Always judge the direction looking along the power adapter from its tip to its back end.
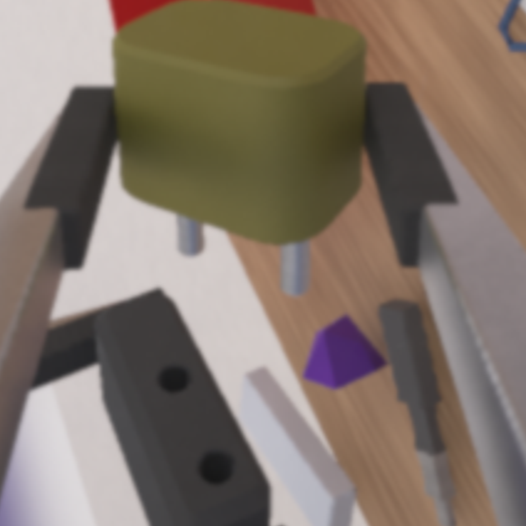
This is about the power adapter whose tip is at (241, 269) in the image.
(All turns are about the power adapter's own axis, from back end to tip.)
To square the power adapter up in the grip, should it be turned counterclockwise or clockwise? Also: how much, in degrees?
31° clockwise
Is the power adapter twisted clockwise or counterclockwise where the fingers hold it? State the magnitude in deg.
31° counterclockwise
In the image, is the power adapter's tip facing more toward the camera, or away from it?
away
